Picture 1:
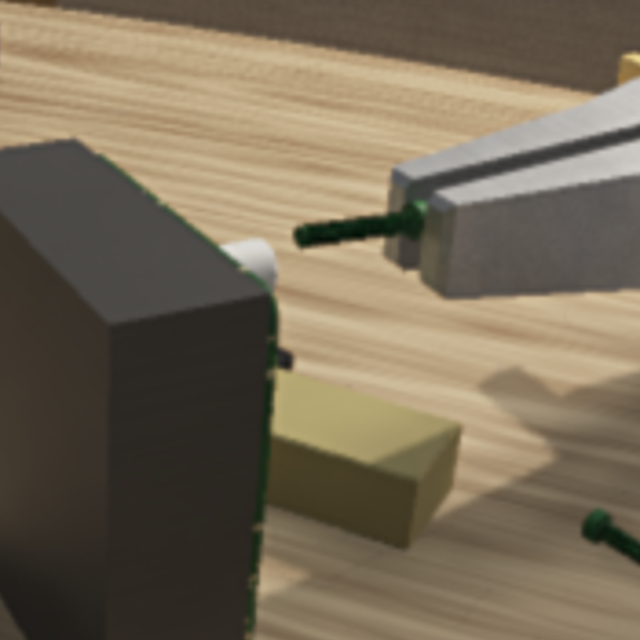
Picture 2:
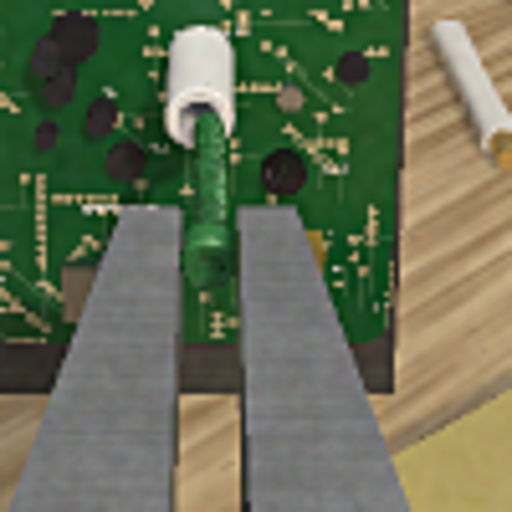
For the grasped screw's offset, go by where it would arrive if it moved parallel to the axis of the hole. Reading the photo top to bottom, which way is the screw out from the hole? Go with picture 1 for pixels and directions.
Toward the top
